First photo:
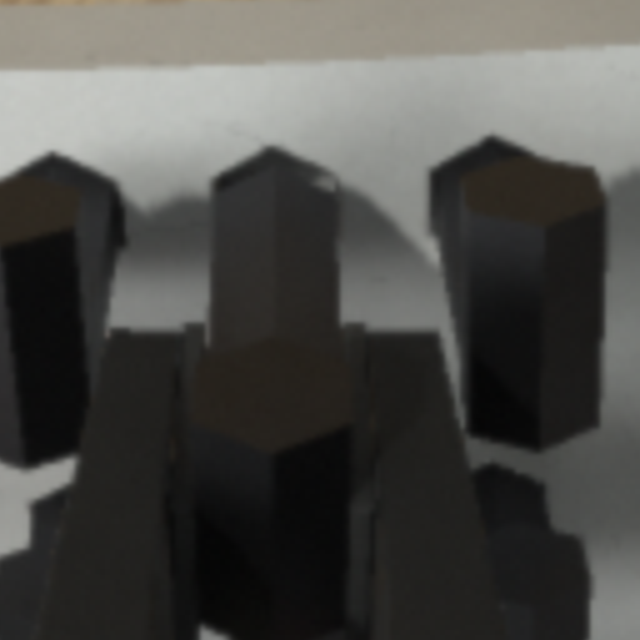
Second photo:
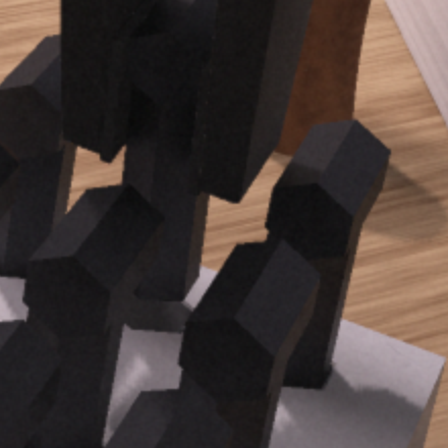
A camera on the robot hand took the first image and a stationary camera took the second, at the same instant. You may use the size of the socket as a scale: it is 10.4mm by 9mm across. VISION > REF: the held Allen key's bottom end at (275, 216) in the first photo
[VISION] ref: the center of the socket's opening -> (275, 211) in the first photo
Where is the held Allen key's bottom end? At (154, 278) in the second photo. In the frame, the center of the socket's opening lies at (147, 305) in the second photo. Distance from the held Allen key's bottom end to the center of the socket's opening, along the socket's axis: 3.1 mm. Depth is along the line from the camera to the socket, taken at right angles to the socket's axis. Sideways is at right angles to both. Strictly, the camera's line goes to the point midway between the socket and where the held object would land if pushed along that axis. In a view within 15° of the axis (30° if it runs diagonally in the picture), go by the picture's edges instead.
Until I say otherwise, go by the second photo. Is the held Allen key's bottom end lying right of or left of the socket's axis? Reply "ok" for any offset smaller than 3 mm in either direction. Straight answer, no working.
ok
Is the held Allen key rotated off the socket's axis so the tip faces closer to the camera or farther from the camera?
farther
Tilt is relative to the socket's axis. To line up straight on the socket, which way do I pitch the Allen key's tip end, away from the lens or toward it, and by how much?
Toward the lens, 7.3°
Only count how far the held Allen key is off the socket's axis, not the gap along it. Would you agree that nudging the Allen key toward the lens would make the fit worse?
No
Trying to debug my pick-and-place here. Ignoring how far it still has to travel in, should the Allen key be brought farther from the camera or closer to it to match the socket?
Closer
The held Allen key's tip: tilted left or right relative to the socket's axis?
right
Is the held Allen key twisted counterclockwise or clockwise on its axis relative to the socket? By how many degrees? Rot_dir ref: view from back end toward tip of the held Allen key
clockwise, 2.2°
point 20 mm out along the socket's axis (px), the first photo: (278, 354)
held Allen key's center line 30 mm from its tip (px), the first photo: (272, 510)
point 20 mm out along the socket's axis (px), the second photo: (174, 157)
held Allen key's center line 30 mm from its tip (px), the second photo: (180, 66)
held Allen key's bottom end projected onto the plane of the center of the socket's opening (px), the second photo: (150, 300)
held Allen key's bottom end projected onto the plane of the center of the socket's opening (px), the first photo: (275, 197)
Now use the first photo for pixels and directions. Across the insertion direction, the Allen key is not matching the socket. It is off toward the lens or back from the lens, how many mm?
Toward the lens, 1.1 mm.
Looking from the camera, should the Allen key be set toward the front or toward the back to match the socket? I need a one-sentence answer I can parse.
It should be set toward the back.
